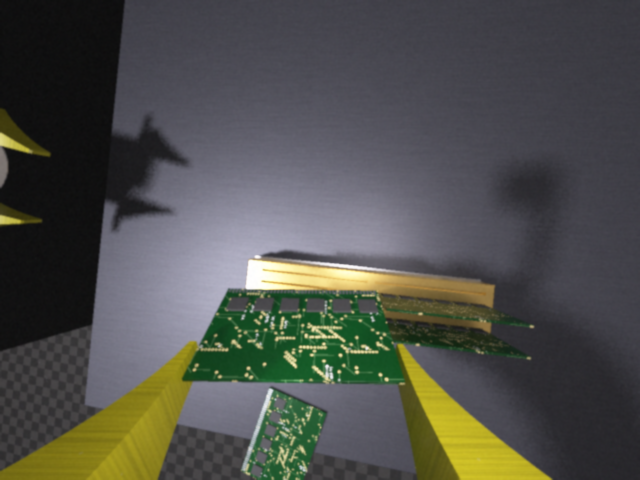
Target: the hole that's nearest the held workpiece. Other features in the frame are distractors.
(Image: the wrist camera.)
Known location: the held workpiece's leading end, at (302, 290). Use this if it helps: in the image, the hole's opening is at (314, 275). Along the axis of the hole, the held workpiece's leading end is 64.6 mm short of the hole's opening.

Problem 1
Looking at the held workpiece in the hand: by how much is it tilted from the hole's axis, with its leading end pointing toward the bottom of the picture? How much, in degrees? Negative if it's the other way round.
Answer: -27
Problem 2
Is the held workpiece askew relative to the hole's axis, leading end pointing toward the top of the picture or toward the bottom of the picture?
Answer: Up
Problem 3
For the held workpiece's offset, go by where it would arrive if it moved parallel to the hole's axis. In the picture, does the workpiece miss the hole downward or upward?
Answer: It misses downward in the picture.
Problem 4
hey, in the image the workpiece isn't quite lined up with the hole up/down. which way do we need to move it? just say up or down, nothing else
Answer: up
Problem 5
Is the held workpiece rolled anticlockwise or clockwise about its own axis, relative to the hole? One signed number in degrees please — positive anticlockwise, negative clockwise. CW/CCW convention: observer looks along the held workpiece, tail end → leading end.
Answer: 4
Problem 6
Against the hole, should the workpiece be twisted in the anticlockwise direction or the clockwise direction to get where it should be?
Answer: clockwise
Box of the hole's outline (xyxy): [263, 268, 365, 282]
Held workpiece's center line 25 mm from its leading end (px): (299, 319)
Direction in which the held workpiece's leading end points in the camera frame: [0.01, -0.43, 0.90]
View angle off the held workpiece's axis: 36°
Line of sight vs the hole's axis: 8°
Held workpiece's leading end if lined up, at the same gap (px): (305, 288)
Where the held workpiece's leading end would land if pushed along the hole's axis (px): (312, 277)
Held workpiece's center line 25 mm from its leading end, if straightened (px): (296, 298)
